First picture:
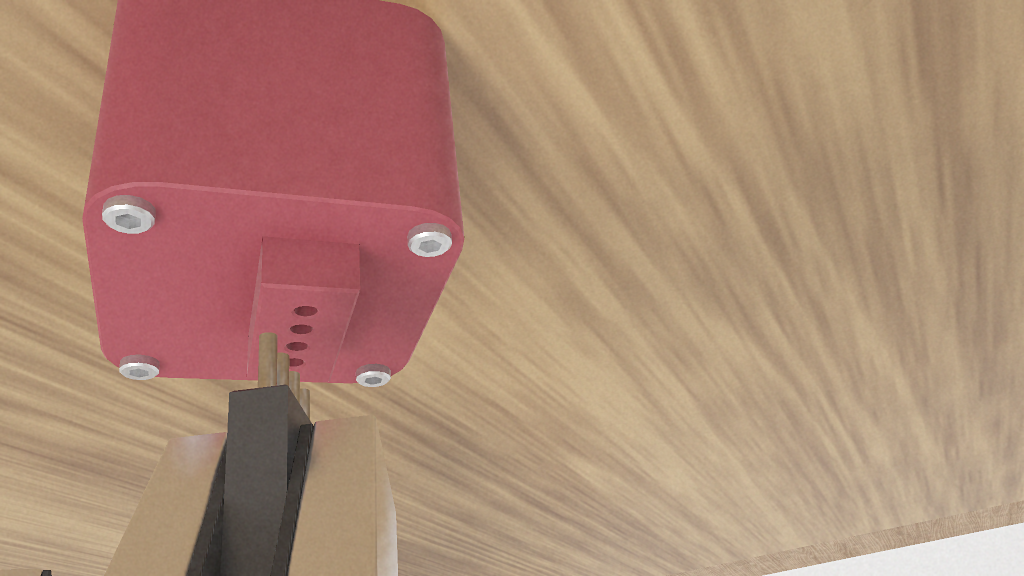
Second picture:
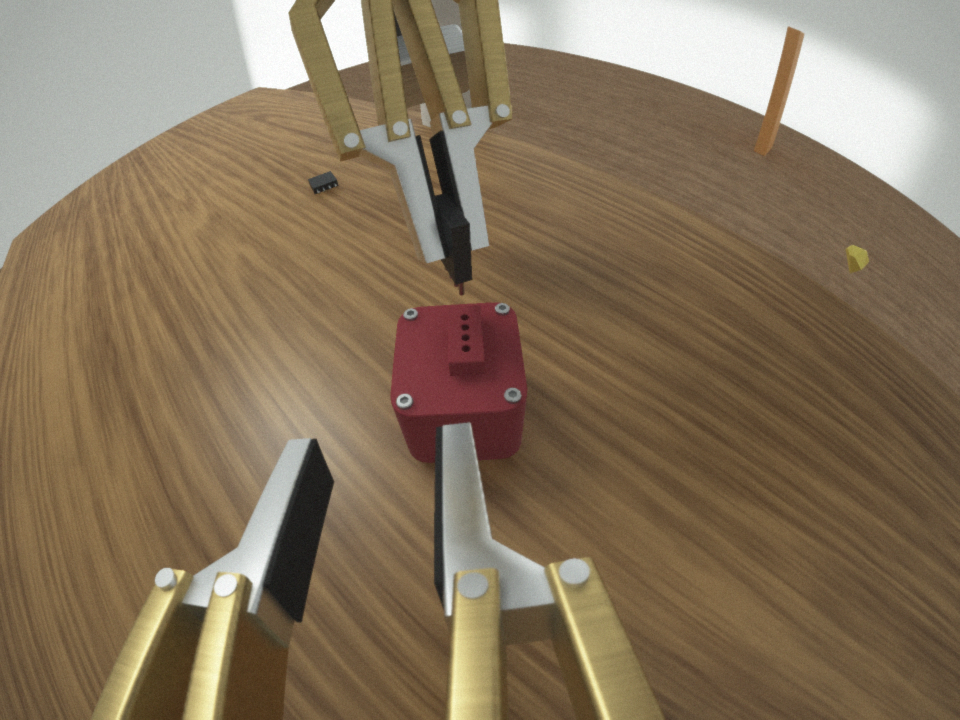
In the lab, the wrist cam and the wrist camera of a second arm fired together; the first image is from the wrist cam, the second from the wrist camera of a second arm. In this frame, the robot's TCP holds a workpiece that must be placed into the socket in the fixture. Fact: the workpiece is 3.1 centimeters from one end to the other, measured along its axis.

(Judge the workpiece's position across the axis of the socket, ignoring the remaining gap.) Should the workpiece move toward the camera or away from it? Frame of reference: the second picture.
toward

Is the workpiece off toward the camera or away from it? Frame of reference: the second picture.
away

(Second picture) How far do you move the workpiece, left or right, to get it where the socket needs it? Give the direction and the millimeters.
2 mm right

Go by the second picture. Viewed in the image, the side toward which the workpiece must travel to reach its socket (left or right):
Right

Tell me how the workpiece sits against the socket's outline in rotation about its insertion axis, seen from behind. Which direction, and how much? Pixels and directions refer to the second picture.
Counterclockwise, 20 degrees

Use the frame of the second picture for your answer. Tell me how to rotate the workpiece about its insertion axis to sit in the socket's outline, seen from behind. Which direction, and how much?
Clockwise, 20 degrees
